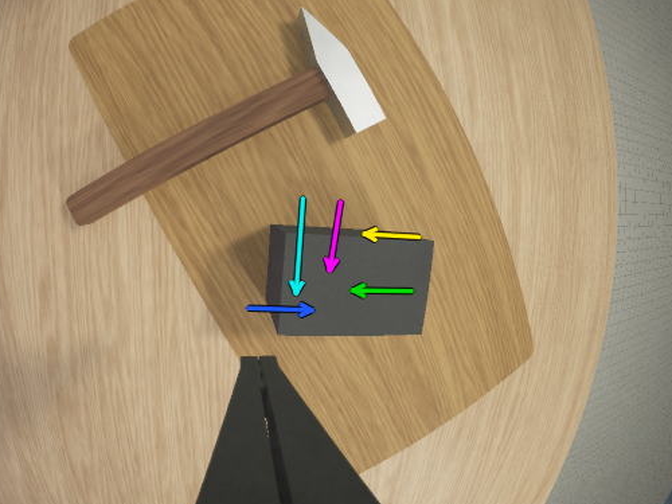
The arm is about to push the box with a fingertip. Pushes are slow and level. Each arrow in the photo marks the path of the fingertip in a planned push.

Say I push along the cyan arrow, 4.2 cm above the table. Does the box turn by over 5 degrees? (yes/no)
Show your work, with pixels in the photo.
The push goes from (303, 198) to (296, 293).
In the photo, it goes mostly down.
The center of mass is at (341, 274).
The push's line passes left of the center of mass.
Pushing down, left of the center of mass, turns it counterclockwise.
Answer: yes
